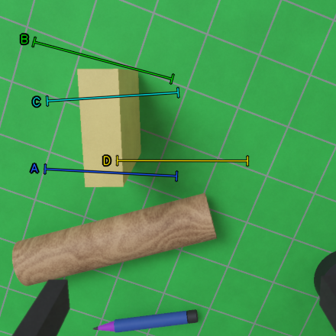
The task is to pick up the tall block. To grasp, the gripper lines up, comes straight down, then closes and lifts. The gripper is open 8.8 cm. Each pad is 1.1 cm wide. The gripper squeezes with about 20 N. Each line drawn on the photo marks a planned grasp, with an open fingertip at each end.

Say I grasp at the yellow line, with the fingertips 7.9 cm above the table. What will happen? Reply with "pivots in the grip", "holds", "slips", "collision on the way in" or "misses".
collision on the way in
